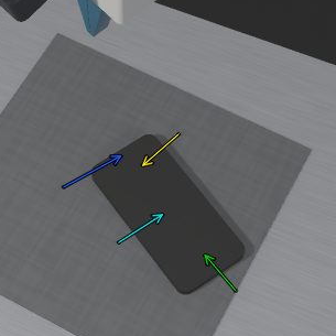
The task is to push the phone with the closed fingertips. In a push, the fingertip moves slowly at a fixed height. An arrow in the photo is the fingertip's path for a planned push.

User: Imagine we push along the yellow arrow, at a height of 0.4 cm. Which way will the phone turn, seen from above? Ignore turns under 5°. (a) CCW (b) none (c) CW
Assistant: a
